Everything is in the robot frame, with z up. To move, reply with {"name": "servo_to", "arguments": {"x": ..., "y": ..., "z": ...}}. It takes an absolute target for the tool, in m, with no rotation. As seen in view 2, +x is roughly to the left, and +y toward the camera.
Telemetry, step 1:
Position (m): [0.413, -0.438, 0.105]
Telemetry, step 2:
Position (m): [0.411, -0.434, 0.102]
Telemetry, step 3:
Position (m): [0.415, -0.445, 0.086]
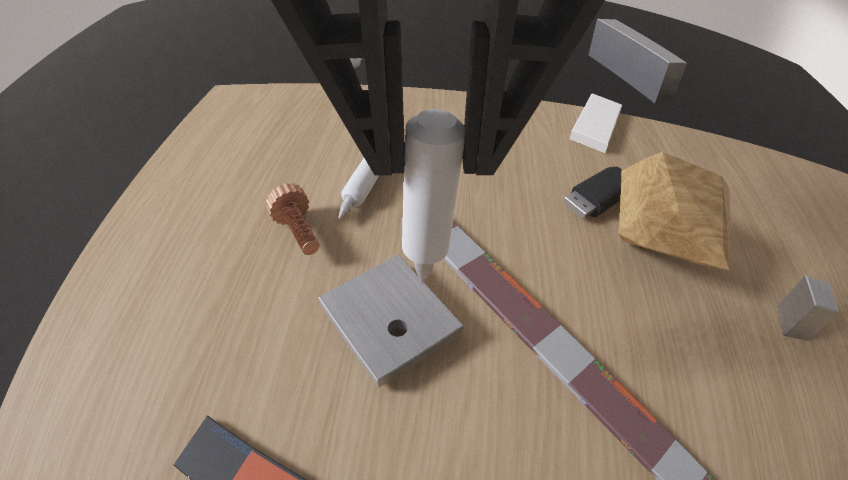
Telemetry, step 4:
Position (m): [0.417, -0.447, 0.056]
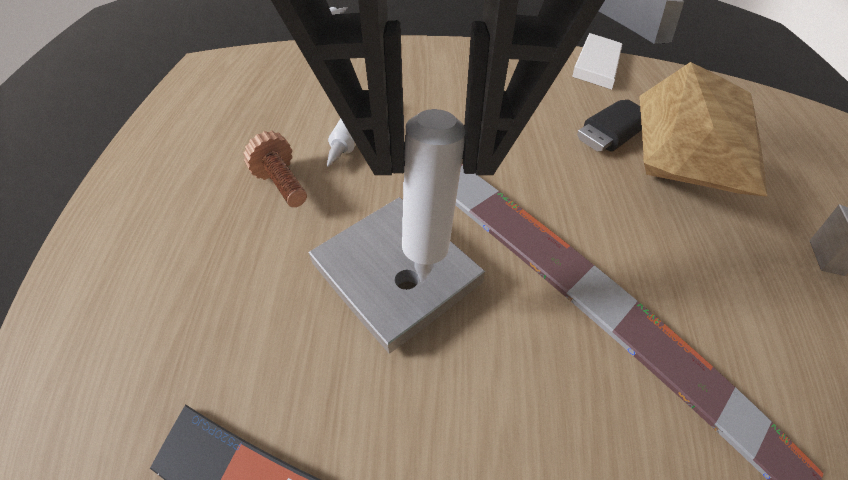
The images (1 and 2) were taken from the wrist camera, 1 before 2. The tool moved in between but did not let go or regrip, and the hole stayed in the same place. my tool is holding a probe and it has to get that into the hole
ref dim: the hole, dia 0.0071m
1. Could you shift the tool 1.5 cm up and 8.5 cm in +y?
{"name": "servo_to", "arguments": {"x": 0.417, "y": -0.362, "z": 0.071}}

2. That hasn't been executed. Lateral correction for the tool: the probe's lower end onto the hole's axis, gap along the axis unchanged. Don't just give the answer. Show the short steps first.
Now at [0.417, -0.447, 0.056]
Move by [0.005, -0.005, 0.000]
x: 0.417 + 0.005 = 0.422
y: -0.447 - 0.005 = -0.452
z: 0.056 + 0.000 = 0.056
Answer: {"name": "servo_to", "arguments": {"x": 0.422, "y": -0.452, "z": 0.056}}

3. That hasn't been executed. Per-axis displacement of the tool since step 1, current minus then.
[0.004, -0.009, -0.049]
